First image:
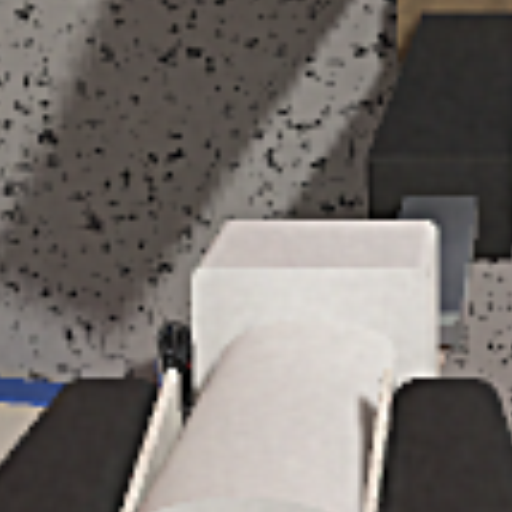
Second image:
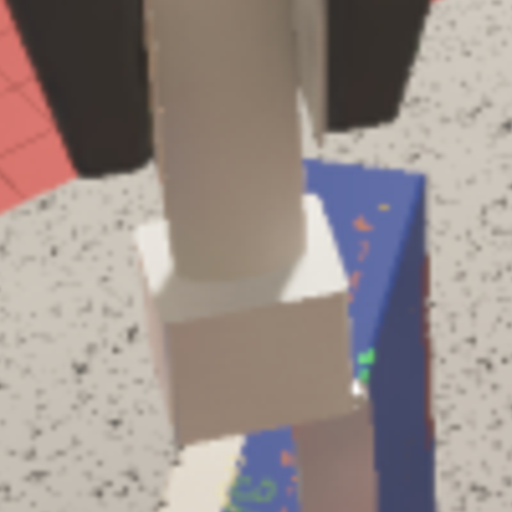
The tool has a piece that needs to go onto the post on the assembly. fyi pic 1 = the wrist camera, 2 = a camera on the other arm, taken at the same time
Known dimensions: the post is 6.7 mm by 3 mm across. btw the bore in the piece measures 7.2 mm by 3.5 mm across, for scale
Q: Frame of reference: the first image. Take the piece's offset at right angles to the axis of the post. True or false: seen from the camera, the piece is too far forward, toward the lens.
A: True

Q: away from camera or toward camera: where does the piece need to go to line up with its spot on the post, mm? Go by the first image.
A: away from camera, 1 mm

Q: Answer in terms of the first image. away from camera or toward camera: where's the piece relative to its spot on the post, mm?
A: toward camera, 1 mm

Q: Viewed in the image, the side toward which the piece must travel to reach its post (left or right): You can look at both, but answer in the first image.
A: Right

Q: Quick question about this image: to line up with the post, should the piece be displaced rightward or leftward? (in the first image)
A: It should be displaced rightward.

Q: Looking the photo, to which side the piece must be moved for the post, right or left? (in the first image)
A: Right
